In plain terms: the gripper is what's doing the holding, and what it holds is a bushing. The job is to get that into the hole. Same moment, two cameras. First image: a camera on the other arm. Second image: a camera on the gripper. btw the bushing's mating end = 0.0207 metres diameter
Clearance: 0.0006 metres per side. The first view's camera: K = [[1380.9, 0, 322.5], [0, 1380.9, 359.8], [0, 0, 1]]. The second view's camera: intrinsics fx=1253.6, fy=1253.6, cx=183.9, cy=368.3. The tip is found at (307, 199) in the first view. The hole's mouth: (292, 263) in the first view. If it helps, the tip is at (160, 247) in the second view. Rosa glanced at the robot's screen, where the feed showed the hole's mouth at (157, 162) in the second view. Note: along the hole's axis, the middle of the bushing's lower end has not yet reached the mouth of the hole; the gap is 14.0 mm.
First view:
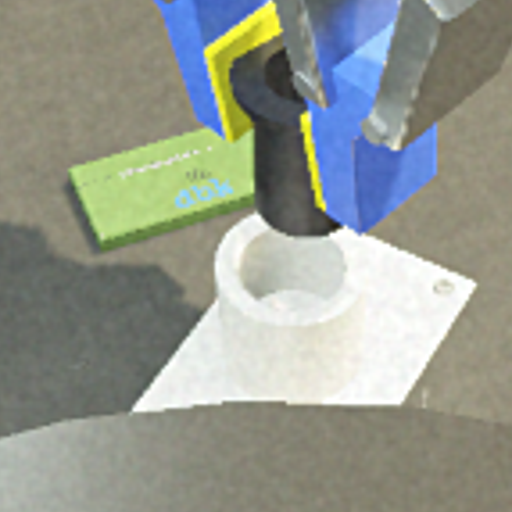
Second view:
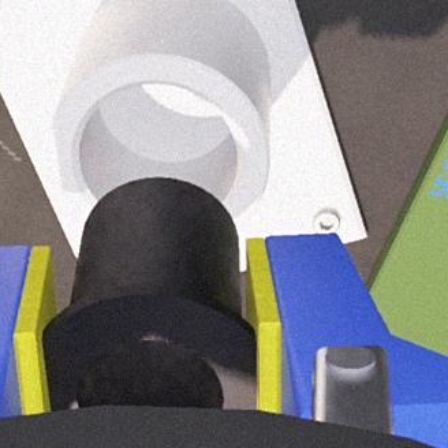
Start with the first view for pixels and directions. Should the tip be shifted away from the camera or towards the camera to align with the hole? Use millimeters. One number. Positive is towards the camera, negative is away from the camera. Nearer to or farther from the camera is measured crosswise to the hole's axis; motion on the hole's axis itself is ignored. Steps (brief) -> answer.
The first view: tip at (307, 199), hole at (292, 263)
The second view: tip at (160, 247), hole at (157, 162)
Let g be the gap along the axis, d the offset away from the first view's camera, and s the offset to the right in the first view
s ≈ 3.0 mm
In the first view it looks 12.2 mm out along the axis: 0.63 g + 0.77 d - 0.01 s = 12.2
In the second view it looks 2.2 mm across the axis (right is positive): 0.85 d - 0.52 s = 2.2
Solving: g = 14.0 mm, d = 4.4 mm
Final answer: 4.4

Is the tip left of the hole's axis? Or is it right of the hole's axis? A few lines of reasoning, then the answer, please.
Tip at (307, 199), hole at (292, 263)
Gap along the axis ≈ 14.0 mm
Pushed straight in, it lands at (307, 246)
Its miss has a component of 15.0 px right
Scale that way ≈ 4.99 px/mm
Offset = 15.0 / 4.99 = 3.0 mm
Final answer: right

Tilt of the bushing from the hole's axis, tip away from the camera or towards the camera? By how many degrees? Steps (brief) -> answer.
Tip at (307, 199)
10 mm back along its center line: (308, 161)
If it were straight, that would be at (307, 163)
The difference has a component of 2.2 px away from the camera
At about 3.92 px/mm, that's 2.2 / 3.92 = 0.6 mm
Its back end leans asin(0.6 / 10) = 3° that way, so its tip points towards the camera
Final answer: 3° towards

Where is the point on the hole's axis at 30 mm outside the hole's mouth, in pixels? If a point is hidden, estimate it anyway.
(291, 158)

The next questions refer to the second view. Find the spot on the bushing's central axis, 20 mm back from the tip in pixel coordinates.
(154, 338)

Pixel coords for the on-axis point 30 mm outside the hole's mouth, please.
(138, 277)

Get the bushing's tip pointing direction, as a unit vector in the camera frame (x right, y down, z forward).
[0.02, -0.61, 0.79]

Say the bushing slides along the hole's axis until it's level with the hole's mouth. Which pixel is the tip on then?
(167, 196)

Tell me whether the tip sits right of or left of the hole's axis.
right

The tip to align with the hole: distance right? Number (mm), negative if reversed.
-2.1

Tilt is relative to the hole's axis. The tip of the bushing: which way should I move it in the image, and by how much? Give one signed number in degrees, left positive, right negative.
-3°

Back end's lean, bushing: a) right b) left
a
